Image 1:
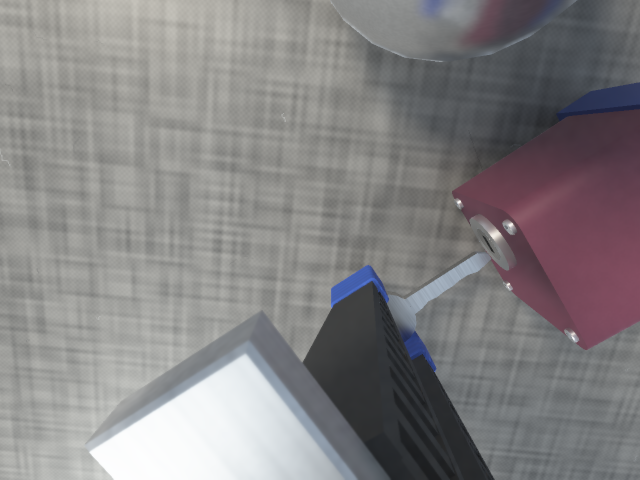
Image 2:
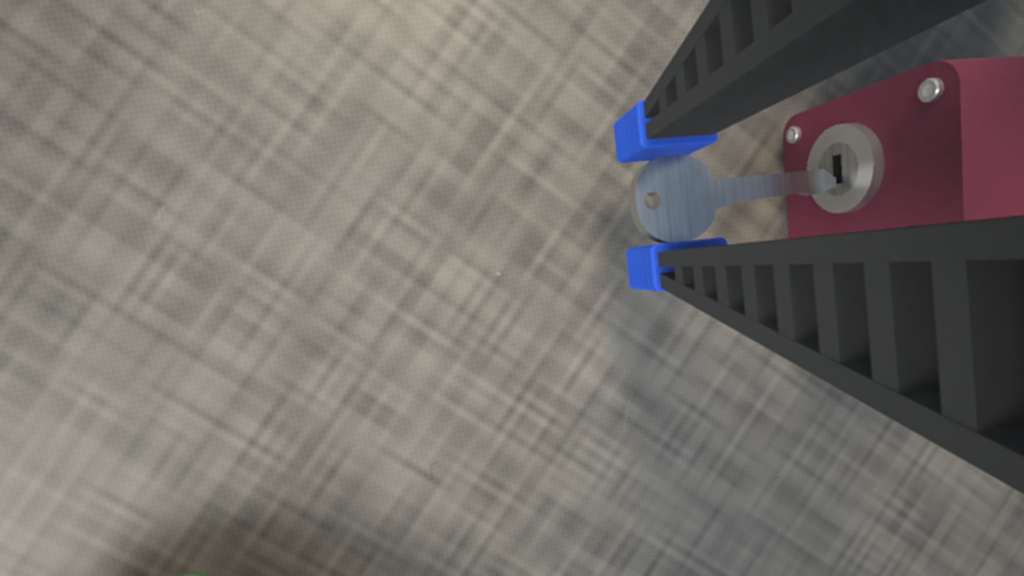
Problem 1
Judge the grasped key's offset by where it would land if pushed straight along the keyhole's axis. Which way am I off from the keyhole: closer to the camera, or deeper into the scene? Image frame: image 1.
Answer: Deeper into the scene.
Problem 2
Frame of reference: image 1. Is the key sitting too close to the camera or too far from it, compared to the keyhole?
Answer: Too far
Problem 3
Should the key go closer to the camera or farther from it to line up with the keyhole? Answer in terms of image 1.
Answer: Closer
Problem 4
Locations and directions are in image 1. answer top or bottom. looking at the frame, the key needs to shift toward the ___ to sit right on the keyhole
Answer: top
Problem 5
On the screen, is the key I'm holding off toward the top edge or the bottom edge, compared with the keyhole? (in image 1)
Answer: bottom
